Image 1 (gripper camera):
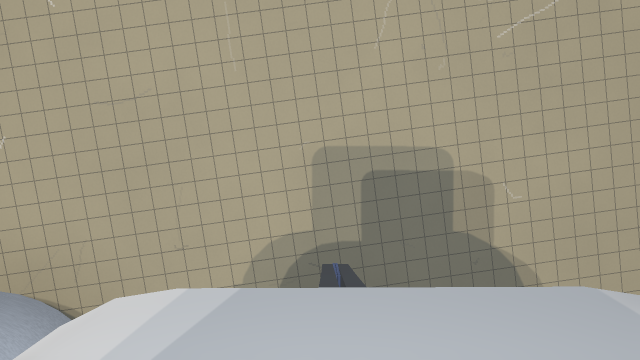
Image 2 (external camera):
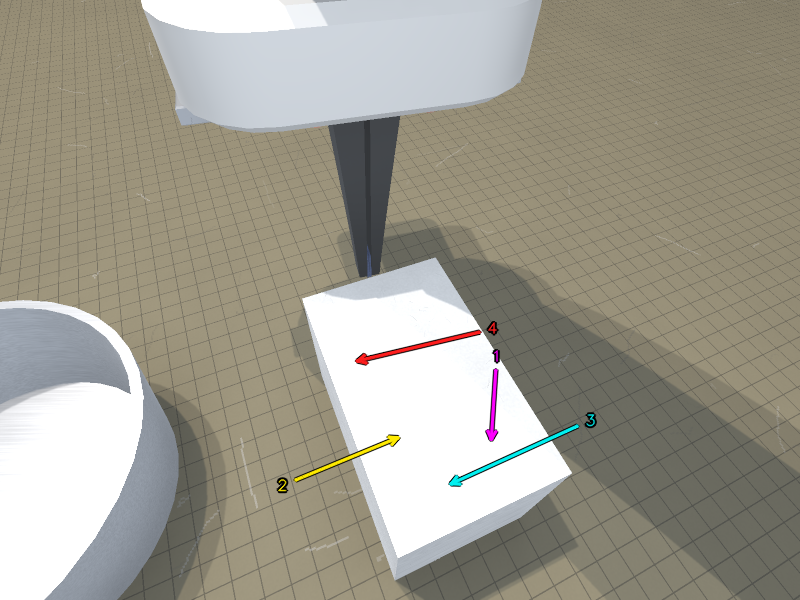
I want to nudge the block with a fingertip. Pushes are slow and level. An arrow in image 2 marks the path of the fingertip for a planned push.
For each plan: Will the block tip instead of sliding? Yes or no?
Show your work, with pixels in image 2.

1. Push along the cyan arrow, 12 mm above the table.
Center of mass: (415, 412)
Path: (577, 426) to (451, 483)
The push is 12 mm up, and the edge of the base is 31 mm past the center of mass.
Tipping takes table friction over about 2.6, and most tables have less.
Answer: No
